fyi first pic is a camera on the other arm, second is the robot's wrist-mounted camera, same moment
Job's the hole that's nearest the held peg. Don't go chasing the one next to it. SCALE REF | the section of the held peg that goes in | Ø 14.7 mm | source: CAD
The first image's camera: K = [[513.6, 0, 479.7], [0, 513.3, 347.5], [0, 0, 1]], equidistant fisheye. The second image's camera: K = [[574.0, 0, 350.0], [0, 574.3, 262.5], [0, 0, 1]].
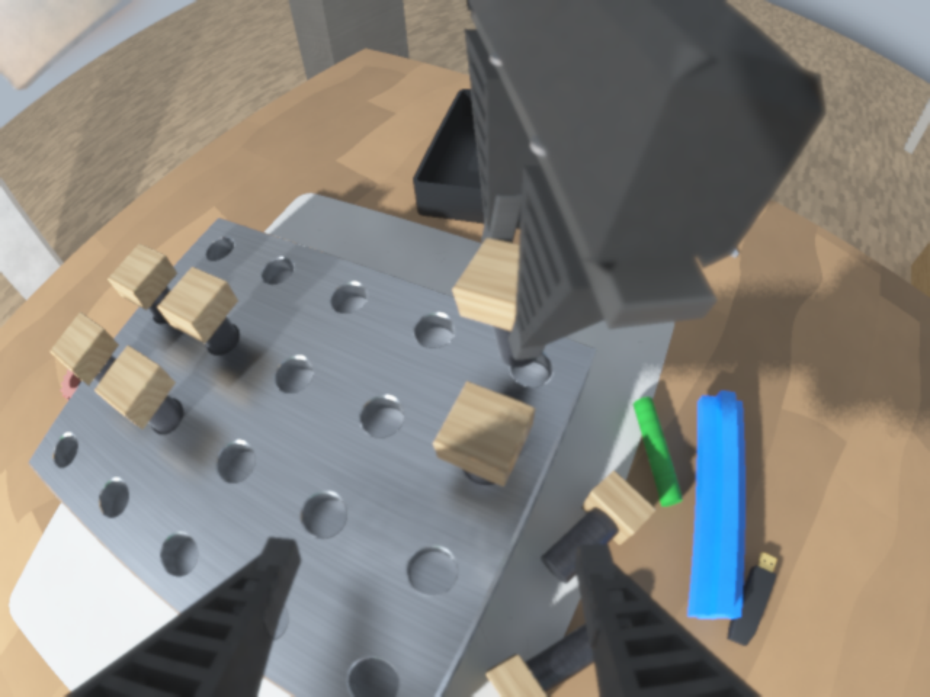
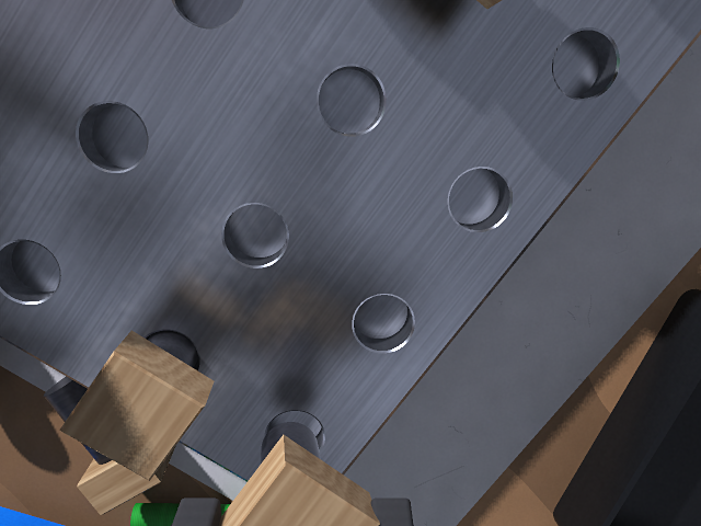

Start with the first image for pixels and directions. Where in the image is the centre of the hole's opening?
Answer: [531, 367]
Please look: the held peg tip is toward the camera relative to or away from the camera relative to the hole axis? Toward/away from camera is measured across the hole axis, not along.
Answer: toward
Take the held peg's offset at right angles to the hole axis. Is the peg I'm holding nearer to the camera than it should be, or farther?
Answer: It's nearer than it should be.
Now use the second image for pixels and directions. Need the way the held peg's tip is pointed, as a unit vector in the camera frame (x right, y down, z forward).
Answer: [-0.14, -0.10, 0.99]
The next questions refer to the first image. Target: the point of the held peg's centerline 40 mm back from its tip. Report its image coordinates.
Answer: [504, 273]
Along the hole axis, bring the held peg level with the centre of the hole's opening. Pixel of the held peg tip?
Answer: [517, 371]
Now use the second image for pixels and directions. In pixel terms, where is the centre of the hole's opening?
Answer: [294, 437]
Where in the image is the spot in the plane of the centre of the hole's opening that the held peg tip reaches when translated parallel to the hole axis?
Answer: [291, 419]
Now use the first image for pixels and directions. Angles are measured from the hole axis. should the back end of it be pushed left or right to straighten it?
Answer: right
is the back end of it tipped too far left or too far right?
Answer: left
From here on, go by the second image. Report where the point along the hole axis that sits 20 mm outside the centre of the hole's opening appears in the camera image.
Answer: [292, 480]
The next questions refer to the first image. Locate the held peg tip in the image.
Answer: [519, 350]
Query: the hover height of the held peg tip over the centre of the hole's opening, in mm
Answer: 15.2 mm
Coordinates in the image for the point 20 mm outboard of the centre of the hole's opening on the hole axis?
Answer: [535, 338]
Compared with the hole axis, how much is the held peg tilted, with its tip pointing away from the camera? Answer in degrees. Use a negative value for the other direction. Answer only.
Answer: -1
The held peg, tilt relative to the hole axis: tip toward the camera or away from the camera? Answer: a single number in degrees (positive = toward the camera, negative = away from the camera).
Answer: 1
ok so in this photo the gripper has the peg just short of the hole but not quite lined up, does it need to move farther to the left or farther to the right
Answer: farther to the right
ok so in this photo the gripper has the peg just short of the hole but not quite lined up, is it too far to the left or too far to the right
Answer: too far to the left
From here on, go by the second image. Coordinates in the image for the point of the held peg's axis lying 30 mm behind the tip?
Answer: [294, 510]
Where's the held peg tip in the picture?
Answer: [289, 449]
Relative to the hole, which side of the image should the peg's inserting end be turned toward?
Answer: Right
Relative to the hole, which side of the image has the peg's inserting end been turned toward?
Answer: Left
